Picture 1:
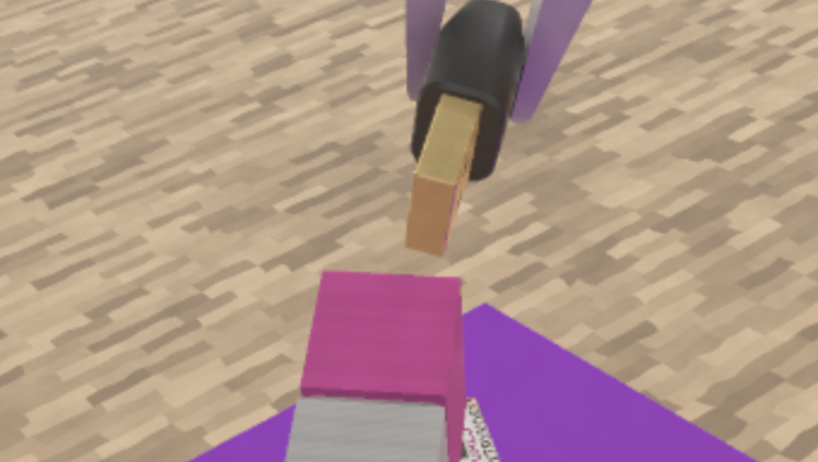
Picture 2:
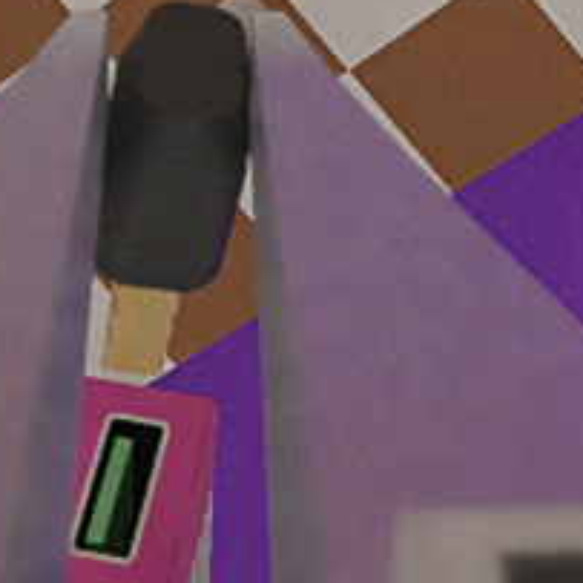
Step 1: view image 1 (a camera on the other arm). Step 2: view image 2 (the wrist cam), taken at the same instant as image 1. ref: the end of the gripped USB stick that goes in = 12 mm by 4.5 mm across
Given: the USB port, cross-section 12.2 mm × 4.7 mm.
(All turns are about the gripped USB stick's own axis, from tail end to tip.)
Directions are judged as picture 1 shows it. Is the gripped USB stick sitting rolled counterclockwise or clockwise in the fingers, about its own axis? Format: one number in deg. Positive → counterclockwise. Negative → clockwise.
3
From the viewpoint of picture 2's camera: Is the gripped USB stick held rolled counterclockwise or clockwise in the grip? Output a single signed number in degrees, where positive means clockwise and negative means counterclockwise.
3
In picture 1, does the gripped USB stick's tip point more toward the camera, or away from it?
Toward
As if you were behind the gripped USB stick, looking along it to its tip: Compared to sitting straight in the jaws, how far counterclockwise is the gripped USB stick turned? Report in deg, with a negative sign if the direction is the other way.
-3
